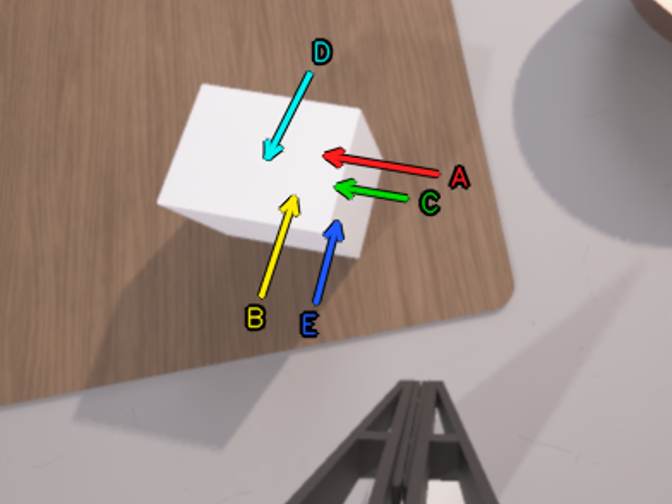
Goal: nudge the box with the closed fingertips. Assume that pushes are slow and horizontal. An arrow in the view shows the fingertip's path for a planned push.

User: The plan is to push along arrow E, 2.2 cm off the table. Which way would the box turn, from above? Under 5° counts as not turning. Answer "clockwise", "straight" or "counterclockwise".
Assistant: counterclockwise
